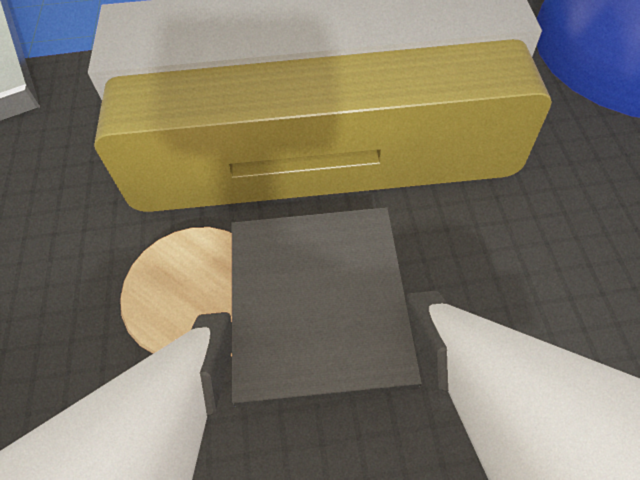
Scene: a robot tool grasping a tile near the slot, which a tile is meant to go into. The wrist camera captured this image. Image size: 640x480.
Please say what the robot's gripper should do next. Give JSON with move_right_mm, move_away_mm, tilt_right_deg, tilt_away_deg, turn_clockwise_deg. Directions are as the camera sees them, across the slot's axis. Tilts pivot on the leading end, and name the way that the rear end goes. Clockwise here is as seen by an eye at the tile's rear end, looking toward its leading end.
{"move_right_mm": 0.3, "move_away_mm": 0.3, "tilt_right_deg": 0, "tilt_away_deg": 0, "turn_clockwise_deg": 0}
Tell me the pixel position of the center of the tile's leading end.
(309, 218)
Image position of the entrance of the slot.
(305, 163)
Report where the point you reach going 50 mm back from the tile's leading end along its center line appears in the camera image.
(325, 376)
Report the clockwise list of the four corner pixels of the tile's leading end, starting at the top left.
(231, 222), (387, 206), (386, 215), (234, 230)
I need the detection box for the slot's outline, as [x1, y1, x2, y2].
[228, 149, 380, 177]
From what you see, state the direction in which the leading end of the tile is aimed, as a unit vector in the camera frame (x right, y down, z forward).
[-0.09, -0.84, 0.53]
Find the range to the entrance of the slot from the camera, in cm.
18.0 cm
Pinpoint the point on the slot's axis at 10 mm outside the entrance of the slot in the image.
(307, 187)
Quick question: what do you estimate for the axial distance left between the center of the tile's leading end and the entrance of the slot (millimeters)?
23 mm
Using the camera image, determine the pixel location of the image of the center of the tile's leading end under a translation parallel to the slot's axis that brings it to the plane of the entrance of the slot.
(304, 163)
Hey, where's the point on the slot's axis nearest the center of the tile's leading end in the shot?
(311, 219)
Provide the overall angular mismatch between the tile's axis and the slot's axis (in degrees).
0 deg
